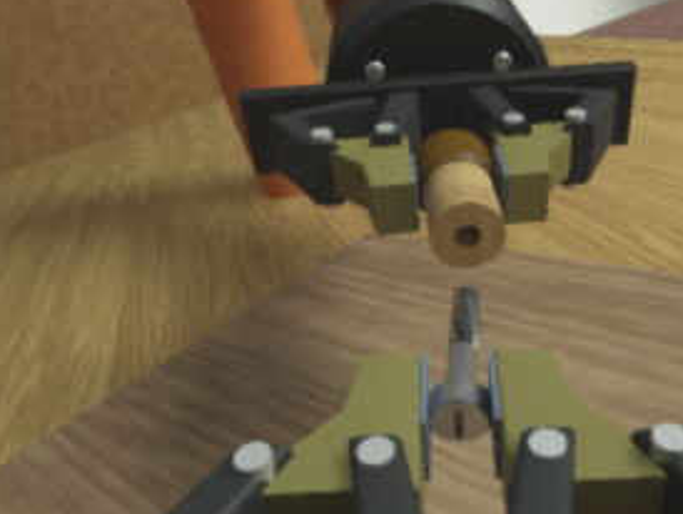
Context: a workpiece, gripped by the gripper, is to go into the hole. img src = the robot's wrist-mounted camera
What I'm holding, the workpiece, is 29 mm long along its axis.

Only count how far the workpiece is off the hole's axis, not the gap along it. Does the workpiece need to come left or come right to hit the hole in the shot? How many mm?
Right, 2 mm

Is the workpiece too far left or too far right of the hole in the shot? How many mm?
Left, 2 mm

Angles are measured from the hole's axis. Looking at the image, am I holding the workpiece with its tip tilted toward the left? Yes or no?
No

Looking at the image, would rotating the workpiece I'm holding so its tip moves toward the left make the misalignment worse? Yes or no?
No

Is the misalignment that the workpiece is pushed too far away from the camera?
No
